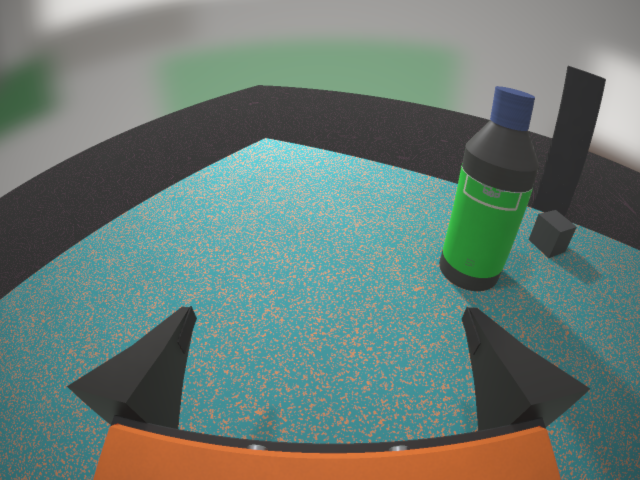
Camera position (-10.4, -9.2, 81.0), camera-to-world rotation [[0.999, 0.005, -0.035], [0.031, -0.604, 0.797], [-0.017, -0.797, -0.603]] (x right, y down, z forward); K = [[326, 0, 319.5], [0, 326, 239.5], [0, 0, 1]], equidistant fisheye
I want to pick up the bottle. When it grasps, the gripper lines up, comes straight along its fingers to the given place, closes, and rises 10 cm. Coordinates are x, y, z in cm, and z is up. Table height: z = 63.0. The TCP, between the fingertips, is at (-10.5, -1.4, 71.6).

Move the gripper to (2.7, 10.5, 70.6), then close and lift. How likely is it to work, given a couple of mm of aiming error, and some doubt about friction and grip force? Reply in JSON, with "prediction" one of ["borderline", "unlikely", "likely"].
{"prediction": "likely"}

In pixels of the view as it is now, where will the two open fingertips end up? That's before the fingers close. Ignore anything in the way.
(442, 190) and (557, 196)

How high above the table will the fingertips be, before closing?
7.6 cm

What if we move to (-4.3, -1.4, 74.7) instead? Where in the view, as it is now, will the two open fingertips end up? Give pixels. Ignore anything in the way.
(358, 252) and (608, 249)

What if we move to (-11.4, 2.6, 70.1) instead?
(208, 271) and (416, 272)

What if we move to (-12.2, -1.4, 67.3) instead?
(187, 364) and (402, 371)

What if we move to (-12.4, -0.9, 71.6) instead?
(157, 300) and (415, 305)
